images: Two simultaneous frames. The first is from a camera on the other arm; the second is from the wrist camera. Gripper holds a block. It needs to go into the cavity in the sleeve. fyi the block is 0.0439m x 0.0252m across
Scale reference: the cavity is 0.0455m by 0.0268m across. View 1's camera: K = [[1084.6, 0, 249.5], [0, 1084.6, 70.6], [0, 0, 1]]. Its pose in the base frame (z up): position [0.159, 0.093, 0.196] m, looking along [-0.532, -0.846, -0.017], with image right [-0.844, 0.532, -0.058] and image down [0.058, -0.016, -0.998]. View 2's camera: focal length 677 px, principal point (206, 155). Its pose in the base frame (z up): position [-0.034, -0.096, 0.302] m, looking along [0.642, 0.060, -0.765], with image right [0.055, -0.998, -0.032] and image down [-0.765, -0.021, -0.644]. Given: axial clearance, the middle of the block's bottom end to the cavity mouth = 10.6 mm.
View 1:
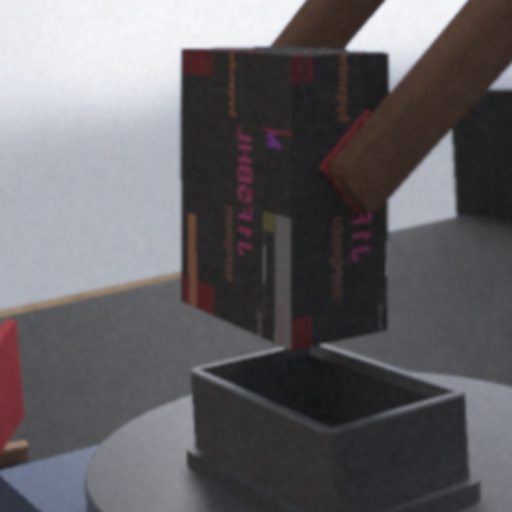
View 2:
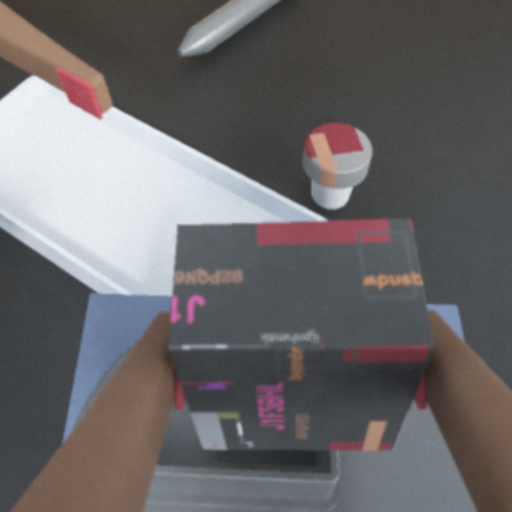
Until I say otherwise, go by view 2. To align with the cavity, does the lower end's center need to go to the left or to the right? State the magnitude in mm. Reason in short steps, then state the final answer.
Lower end at (294, 396), cavity at (231, 406)
Gap along the axis ≈ 10.6 mm
Pushed straight in, it lands at (291, 411)
Its miss has a component of 60.3 px to the right
Scale that way ≈ 3.9 px/mm
Offset = 60.3 / 3.9 = 15.5 mm
Final answer: left, 15.5 mm
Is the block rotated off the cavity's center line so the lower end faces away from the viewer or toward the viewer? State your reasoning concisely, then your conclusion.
If it were straight, the block would be seen about 21° from end-on
It's seen about 19° from end-on
Its back end leans 21 - 19 = 2° toward the viewer, so its lower end points away from the viewer
Final answer: away
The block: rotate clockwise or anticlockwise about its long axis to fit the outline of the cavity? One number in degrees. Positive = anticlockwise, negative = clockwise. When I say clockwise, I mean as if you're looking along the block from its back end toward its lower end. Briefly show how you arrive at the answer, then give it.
Across its lower end, its midline runs from (205, 396) to (385, 396)
Matched to the cavity, that would run from (205, 394) to (386, 397)
So it's rolled about 1° anticlockwise
Final answer: -1
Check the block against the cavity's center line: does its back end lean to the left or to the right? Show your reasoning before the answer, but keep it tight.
Lower end at (294, 396)
50 mm back along its center line: (294, 303)
If it were straight, that would be at (312, 297)
The difference has a component of 16.9 px to the left
At about 5.37 px/mm, that's 16.9 / 5.37 = 3.1 mm
Its back end leans asin(3.1 / 50) = 4° that way, so its lower end points to the right
Final answer: left
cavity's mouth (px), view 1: (320, 379)
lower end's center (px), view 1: (279, 315)
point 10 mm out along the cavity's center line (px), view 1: (317, 332)
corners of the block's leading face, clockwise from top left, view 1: (180, 301), (270, 286), (387, 331), (290, 351)
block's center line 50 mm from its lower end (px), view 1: (279, 91)
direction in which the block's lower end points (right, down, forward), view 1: [0.00, 1.00, 0.06]
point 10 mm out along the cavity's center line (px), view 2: (231, 391)
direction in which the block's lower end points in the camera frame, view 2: [0.10, 0.62, 0.78]
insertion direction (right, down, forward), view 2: [0.03, 0.64, 0.76]
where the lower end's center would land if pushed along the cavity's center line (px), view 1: (282, 363)
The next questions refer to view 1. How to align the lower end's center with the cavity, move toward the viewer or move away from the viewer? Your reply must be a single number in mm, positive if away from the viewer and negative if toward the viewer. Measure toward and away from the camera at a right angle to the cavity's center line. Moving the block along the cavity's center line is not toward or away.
-13.3
